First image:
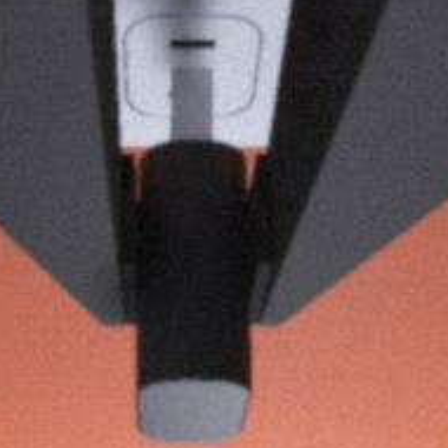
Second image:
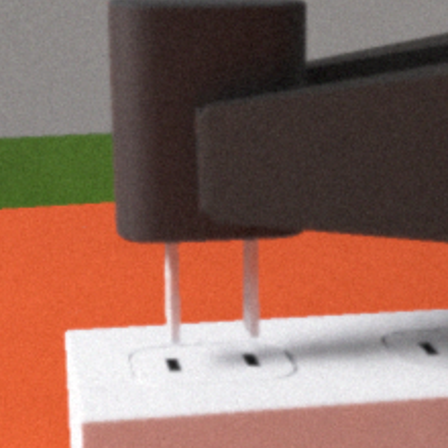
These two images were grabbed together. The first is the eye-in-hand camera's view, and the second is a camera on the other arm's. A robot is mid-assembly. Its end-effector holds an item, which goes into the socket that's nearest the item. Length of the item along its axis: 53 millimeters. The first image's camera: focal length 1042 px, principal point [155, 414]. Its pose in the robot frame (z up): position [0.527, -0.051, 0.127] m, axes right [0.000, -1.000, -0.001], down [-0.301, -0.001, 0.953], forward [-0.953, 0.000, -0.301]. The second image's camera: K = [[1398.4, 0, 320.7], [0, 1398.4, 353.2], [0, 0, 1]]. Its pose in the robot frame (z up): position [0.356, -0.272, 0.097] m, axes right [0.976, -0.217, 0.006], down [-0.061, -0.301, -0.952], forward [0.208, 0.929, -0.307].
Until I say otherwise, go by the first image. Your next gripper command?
It's lined up and straight, so push it straight in.
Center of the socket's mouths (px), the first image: [191, 70]
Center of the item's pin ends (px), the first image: [190, 93]
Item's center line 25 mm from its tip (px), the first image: [191, 237]
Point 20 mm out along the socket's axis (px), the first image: [192, 182]
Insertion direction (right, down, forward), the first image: [0.00, -0.95, 0.30]
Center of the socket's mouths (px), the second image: [212, 362]
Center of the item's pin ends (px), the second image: [212, 335]
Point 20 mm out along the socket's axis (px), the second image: [210, 242]
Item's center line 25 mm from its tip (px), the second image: [210, 183]
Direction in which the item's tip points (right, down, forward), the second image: [-0.01, 0.95, 0.30]
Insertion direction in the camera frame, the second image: [-0.01, 0.95, 0.31]
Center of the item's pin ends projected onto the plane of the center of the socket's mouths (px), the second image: [213, 361]
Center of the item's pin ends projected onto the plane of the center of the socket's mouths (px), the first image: [190, 69]

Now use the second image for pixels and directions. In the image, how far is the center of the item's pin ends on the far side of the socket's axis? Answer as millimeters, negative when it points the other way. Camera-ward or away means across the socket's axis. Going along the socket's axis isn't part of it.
0

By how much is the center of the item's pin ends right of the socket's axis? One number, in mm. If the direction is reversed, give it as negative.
0

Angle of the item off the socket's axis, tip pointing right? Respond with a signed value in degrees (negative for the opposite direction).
-0.1

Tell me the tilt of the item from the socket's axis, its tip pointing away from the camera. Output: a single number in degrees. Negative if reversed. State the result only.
-0.3

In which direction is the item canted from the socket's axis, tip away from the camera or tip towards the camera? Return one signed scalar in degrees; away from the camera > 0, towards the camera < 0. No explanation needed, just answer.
-0.3
